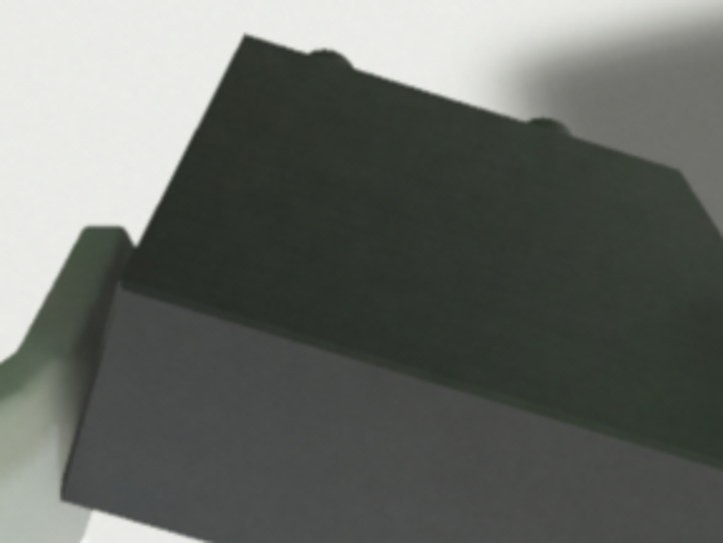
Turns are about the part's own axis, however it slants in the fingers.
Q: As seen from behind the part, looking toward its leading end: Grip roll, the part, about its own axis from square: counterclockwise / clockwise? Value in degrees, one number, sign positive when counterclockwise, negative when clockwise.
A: -17
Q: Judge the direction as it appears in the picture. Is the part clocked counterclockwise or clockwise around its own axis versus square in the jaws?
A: clockwise
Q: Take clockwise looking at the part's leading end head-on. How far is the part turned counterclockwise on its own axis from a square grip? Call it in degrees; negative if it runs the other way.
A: 17
